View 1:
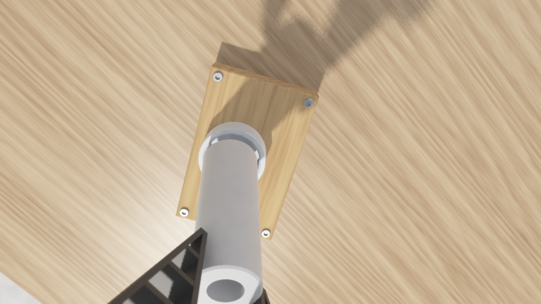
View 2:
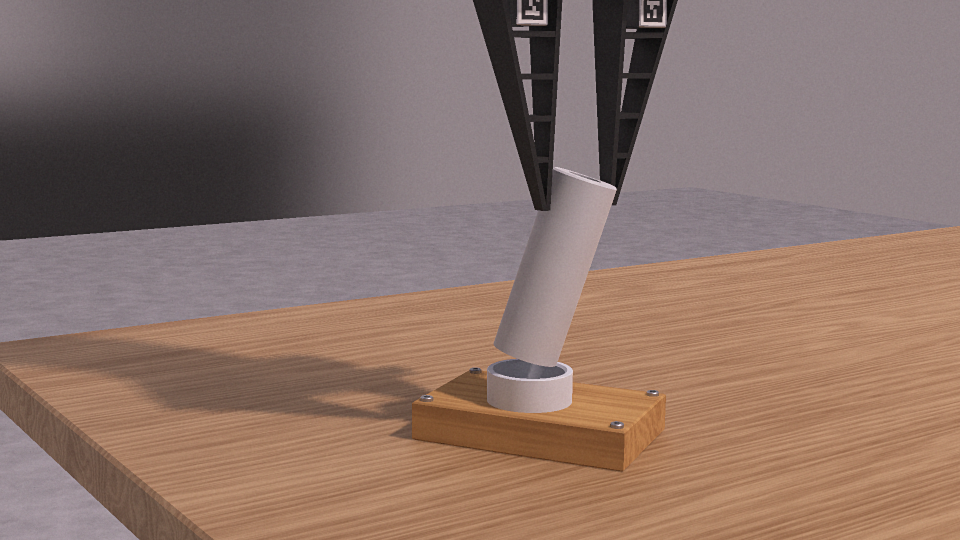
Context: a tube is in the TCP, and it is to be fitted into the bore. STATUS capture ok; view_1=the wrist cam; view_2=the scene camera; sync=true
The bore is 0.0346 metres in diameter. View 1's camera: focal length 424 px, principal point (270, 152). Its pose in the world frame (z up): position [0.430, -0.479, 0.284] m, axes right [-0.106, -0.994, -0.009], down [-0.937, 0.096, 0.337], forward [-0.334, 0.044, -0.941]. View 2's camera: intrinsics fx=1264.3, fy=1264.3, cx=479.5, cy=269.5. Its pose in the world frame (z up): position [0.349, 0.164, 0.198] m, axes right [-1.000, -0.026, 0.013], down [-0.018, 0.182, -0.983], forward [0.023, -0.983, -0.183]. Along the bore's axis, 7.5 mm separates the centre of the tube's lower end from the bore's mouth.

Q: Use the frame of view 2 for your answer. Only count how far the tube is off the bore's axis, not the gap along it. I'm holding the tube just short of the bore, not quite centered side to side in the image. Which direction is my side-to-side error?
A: Leftward.
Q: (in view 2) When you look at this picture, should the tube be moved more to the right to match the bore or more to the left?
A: right
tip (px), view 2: (524, 354)
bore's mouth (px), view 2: (529, 368)
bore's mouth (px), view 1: (231, 161)
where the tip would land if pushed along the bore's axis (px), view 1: (231, 157)
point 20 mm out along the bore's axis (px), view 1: (228, 173)
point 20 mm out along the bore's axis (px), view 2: (530, 329)
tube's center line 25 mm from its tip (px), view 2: (541, 306)
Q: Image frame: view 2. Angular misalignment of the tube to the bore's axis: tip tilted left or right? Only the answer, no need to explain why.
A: left
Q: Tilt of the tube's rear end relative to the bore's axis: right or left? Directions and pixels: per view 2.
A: right
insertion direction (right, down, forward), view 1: [0.01, -0.34, 0.94]
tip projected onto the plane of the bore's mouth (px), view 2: (524, 368)
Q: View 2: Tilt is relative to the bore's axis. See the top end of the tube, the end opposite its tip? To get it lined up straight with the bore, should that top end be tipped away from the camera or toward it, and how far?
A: Toward the camera, 2 degrees.
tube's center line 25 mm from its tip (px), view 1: (229, 188)
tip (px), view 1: (230, 161)
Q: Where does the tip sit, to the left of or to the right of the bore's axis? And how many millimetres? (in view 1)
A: 1.0 mm left
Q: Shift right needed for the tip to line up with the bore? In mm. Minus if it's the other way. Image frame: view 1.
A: +1.0
